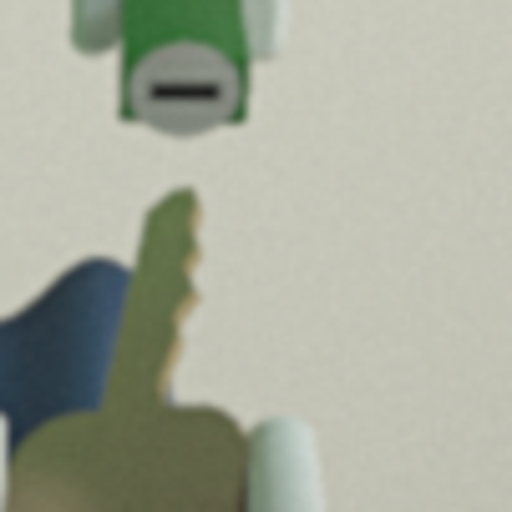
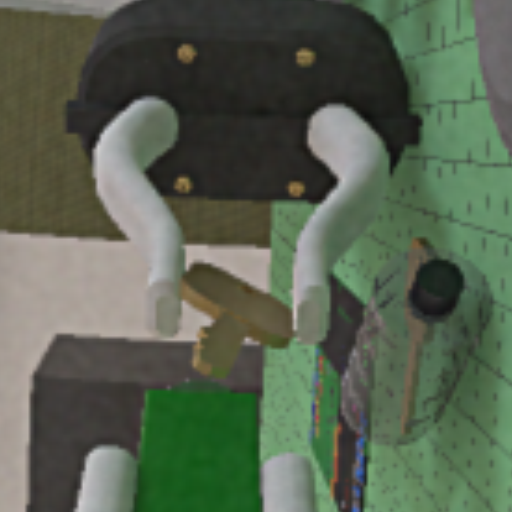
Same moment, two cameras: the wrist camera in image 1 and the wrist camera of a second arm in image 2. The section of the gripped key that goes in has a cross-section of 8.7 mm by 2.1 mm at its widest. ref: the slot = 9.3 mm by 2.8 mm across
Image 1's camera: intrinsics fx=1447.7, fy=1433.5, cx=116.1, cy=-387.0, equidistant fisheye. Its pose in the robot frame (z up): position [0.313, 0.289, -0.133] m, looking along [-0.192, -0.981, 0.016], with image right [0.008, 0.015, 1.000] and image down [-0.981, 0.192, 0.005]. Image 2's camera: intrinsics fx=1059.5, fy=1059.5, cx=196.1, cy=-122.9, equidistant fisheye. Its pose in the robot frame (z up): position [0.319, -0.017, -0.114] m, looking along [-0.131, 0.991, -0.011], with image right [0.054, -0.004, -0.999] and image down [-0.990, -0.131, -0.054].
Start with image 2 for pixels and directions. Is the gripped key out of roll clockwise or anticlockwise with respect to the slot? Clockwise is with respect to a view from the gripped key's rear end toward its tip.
anticlockwise
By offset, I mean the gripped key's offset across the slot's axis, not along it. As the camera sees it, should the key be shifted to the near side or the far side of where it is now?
the near side
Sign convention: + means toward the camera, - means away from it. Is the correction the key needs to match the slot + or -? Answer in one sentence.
The correction is +.
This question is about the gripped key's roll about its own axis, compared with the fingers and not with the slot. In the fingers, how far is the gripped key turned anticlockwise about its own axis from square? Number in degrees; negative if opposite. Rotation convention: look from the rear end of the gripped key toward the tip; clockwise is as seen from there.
+26
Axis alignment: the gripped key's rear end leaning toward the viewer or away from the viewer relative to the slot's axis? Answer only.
away
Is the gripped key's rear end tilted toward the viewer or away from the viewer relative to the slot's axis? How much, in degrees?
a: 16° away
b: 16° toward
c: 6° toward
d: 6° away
a
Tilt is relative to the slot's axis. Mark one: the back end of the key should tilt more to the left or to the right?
left
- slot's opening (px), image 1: [184, 91]
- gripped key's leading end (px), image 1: [185, 193]
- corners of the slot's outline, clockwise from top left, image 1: [149, 81], [220, 83], [219, 100], [148, 99]
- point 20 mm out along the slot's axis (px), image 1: [190, 172]
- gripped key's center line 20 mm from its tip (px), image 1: [159, 322]
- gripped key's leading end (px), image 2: [203, 367]
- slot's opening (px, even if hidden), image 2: [200, 416]
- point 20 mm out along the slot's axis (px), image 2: [202, 350]
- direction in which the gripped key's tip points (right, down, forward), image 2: [-0.17, -0.15, -0.97]
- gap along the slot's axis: 19 mm
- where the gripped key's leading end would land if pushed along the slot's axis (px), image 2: [201, 433]
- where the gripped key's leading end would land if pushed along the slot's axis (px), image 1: [180, 113]
